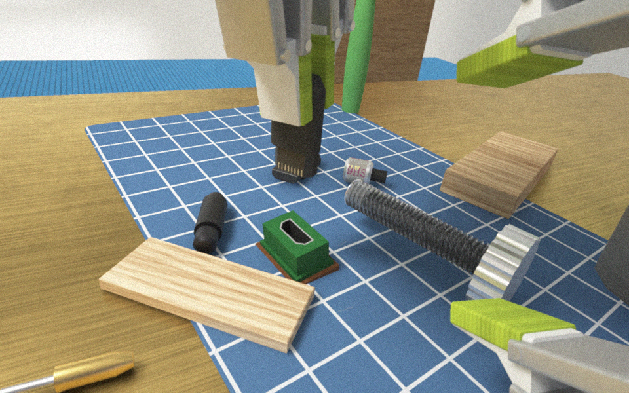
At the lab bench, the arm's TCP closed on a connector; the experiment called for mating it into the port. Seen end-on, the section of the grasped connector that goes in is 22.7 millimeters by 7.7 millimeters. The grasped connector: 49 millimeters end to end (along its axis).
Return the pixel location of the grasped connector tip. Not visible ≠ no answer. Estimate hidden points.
(294, 170)
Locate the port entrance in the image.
(294, 232)
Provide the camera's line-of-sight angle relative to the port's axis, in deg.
50
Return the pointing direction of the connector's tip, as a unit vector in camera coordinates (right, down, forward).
[-0.09, 0.84, 0.54]
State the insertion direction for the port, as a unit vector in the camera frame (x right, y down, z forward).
[0.00, 0.82, 0.57]
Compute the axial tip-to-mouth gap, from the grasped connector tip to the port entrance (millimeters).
43
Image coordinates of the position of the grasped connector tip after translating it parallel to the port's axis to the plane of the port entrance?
(297, 234)
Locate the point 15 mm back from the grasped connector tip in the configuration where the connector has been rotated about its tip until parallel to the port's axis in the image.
(292, 143)
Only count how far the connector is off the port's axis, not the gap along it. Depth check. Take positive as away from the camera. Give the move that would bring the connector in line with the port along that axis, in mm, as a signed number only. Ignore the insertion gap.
+2
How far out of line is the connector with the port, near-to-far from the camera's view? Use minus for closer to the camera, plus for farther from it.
-2 mm
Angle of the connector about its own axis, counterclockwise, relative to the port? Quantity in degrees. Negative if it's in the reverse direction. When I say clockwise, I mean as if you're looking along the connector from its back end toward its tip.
+24
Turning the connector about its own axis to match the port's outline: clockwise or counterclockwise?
Clockwise
